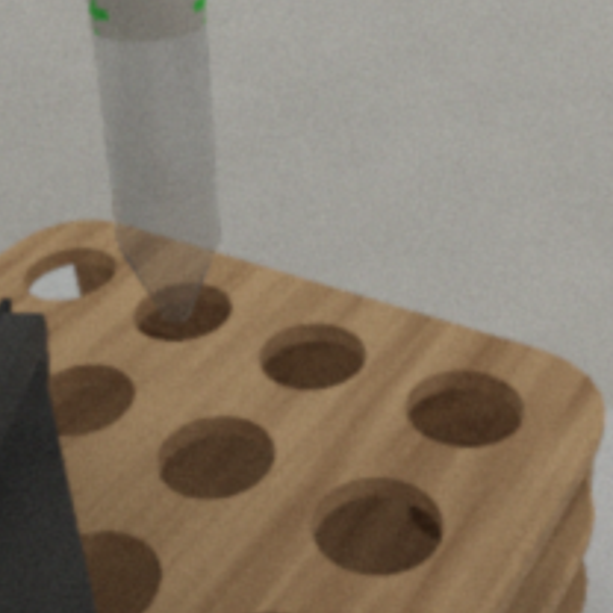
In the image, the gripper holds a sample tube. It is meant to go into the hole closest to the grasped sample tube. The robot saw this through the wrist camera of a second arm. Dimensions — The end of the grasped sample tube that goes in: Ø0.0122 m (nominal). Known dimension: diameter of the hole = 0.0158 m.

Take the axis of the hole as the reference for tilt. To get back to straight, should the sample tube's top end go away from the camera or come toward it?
Toward
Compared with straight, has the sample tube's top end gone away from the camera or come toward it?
Away
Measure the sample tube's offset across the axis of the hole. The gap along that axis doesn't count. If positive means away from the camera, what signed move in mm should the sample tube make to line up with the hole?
-1.8 mm
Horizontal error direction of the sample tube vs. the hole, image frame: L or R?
L
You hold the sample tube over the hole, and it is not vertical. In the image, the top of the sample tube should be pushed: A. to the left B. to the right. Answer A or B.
A
